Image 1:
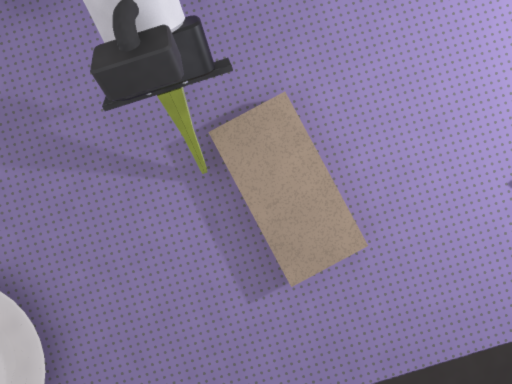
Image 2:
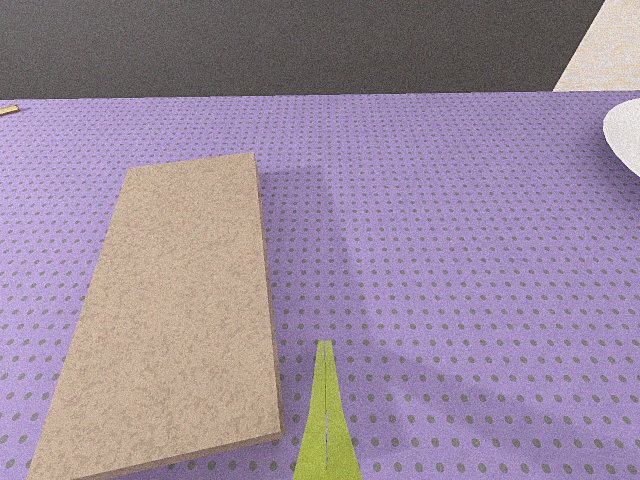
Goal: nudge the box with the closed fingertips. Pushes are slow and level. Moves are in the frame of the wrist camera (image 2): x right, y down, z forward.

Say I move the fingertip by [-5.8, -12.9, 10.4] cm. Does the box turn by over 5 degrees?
No

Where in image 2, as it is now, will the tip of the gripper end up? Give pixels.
[255, 153]

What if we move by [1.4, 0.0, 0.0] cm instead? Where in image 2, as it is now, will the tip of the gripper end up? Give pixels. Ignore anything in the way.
[352, 346]
